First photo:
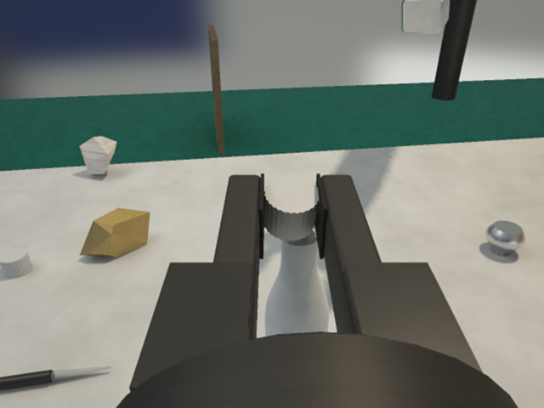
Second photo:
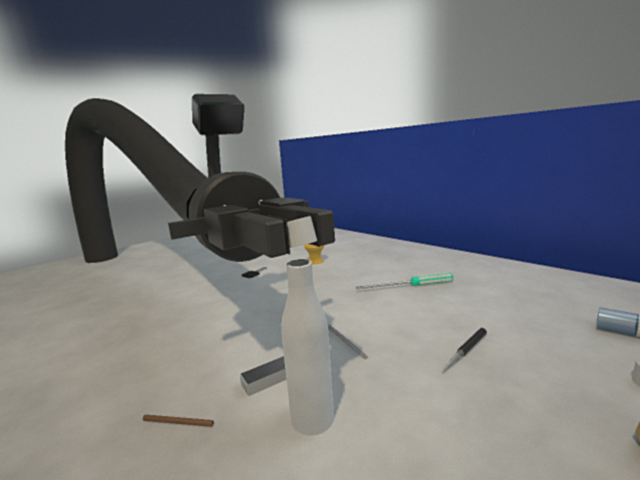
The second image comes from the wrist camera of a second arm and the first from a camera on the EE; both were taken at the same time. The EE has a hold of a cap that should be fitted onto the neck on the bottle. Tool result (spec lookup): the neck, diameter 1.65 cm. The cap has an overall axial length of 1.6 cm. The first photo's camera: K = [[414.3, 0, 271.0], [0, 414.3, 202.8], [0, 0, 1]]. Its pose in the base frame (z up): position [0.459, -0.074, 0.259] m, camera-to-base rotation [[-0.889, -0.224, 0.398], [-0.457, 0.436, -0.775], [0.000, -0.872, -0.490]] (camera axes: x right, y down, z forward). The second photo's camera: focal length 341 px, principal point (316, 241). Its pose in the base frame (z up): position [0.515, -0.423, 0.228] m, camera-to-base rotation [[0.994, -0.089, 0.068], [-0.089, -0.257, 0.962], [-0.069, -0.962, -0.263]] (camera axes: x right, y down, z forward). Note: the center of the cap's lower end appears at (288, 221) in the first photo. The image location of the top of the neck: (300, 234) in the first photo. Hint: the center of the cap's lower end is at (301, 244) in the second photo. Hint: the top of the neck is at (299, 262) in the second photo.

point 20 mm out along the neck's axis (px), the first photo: (301, 194)
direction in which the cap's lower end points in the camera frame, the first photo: [-0.05, 0.70, 0.71]
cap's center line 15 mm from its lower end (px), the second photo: (295, 222)
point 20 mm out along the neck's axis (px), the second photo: (296, 232)
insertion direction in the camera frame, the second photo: [0.07, 0.96, 0.26]
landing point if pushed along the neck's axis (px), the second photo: (302, 259)
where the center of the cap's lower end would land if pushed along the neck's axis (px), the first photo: (288, 241)

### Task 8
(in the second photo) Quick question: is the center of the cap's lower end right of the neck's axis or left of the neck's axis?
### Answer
right

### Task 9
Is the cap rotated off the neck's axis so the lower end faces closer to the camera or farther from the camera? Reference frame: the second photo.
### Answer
closer

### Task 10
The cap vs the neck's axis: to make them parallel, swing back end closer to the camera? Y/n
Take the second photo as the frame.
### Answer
yes

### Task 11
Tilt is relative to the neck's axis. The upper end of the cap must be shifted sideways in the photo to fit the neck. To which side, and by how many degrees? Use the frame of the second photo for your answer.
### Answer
Right, 10.3°

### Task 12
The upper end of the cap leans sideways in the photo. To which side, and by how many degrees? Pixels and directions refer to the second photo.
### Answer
Left, 10.3°

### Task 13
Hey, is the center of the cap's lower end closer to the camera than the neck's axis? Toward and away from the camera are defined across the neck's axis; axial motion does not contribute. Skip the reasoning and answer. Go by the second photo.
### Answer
no

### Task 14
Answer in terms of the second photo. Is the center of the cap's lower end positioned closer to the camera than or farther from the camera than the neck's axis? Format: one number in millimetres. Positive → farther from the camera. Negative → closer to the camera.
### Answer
7.1
